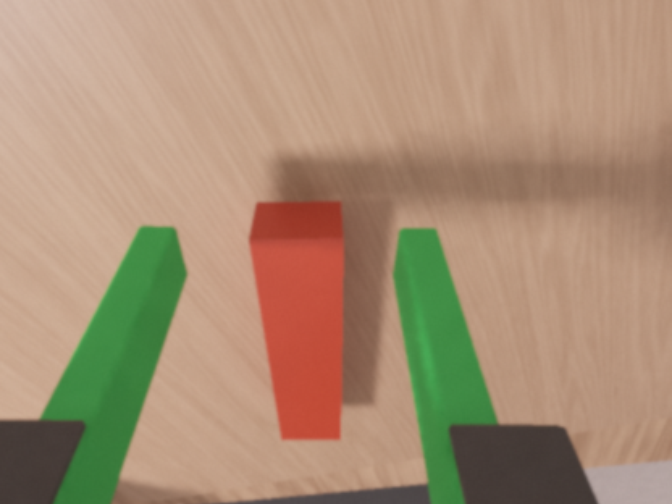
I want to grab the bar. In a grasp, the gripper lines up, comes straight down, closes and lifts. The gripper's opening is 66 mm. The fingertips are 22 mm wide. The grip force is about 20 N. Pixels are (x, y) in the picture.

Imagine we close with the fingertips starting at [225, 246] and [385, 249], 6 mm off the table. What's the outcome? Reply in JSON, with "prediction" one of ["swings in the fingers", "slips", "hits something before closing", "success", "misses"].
{"prediction": "success"}
